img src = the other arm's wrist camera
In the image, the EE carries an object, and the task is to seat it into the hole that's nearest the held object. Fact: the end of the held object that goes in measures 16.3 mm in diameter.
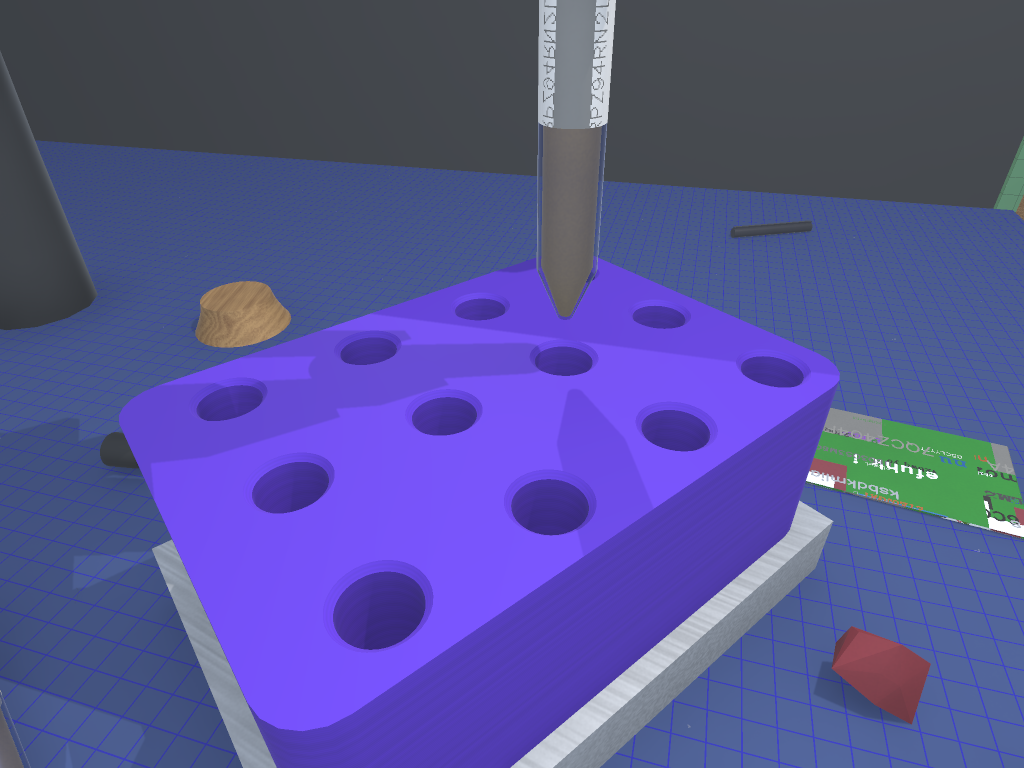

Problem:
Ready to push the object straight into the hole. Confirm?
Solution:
Yes. It's lined up and straight, so push it straight in.
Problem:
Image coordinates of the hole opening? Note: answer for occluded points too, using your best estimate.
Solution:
(563, 356)
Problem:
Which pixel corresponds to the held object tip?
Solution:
(564, 316)
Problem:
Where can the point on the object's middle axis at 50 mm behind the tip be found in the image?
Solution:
(572, 130)
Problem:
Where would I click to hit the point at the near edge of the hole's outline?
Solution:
(563, 372)
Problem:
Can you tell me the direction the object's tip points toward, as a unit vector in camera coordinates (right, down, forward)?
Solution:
[0.01, 0.82, 0.57]
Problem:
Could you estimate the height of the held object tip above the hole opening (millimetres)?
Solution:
13.3 mm
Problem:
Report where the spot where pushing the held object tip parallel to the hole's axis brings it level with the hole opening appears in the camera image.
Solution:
(563, 356)
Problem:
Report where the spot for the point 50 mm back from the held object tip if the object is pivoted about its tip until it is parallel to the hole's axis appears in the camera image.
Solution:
(571, 130)
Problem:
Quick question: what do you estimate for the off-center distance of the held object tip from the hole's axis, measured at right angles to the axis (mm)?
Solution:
0.2 mm
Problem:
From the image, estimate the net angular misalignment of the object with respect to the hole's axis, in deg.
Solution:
0°
